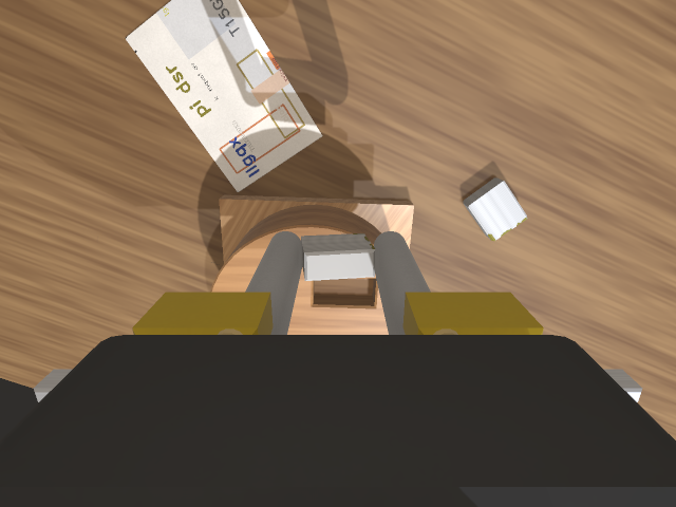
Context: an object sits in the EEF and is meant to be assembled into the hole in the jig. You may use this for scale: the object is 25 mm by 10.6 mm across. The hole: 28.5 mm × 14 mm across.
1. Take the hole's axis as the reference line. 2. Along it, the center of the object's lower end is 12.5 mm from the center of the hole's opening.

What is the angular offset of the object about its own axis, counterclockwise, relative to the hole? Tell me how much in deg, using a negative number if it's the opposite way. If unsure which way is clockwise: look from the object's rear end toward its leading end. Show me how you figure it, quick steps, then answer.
Across its leading end, its midline runs from (303, 247) to (361, 245)
Matched to the hole, that would run from (303, 247) to (361, 246)
So it's rolled about 2° counterclockwise
=> 2
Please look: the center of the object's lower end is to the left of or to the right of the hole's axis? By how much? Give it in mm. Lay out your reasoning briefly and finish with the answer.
Leading end at (332, 246), hole at (344, 292)
Gap along the axis ≈ 12.5 mm
Pushed straight in, it lands at (332, 236)
Its miss has a component of 11.1 px left
Scale that way ≈ 2.26 px/mm
Offset = 11.1 / 2.26 = 4.9 mm
=> 4.9 mm left
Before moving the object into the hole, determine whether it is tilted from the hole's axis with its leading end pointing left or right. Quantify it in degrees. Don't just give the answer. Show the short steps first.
Leading end at (332, 246)
20 mm back along its center line: (340, 264)
If it were straight, that would be at (331, 265)
The difference has a component of 8.2 px right
At about 2.85 px/mm, that's 8.2 / 2.85 = 2.9 mm
Its rear end leans asin(2.9 / 20) = 8° that way, so its leading end points left
=> 8 degrees left
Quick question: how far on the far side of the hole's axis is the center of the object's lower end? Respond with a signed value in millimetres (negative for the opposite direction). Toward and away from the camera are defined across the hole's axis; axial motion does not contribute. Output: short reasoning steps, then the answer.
Leading end at (332, 246), hole at (344, 292)
Gap along the axis ≈ 12.5 mm
Pushed straight in, it lands at (332, 236)
Its miss has a component of 55.8 px to the near side
Scale that way ≈ 2.09 px/mm
Offset = 55.8 / 2.09 = 26.7 mm
=> -26.7
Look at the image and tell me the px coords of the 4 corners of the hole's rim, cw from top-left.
(313, 277), (376, 279), (374, 307), (312, 305)
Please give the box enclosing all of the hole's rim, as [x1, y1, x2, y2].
[312, 277, 376, 307]
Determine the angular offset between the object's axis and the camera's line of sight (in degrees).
20
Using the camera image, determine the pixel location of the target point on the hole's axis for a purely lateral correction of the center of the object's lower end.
(344, 305)
